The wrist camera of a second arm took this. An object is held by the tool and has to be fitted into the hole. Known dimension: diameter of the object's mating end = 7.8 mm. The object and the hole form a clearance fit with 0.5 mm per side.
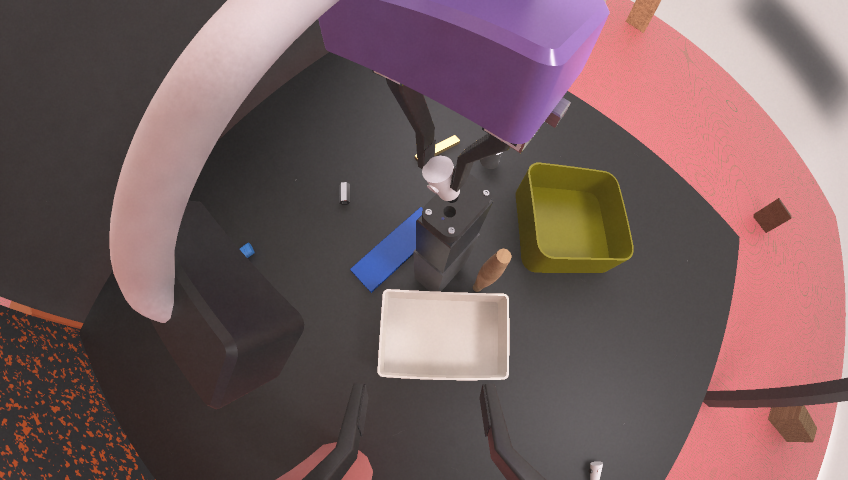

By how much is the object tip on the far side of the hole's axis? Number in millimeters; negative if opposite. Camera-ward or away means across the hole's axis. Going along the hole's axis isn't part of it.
0.3
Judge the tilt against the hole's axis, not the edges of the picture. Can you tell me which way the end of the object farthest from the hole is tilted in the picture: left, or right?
Left
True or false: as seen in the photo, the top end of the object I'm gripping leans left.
True
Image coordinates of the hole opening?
(449, 211)
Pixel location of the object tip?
(452, 197)
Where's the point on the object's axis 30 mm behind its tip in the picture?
(439, 172)
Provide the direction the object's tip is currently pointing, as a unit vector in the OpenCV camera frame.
[0.32, 0.34, 0.88]
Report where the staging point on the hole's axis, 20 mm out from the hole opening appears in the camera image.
(452, 197)
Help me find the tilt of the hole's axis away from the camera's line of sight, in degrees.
27 degrees
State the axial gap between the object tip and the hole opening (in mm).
19.1 mm
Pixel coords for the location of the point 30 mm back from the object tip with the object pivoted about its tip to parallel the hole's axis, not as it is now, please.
(458, 171)
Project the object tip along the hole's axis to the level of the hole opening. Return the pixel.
(449, 211)
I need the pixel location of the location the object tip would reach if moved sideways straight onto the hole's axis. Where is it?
(452, 198)
